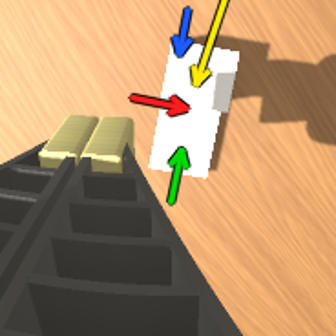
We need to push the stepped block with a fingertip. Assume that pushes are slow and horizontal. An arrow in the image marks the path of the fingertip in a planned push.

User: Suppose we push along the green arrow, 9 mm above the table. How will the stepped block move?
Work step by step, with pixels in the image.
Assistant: The push goes from (171, 201) to (181, 150).
In the image, it goes mostly up.
The center of mass is at (193, 93).
The push's line passes through the center of mass.
Pushing up, through the center of mass, slides it with almost no turn.
Answer: It slides along with almost no turn.
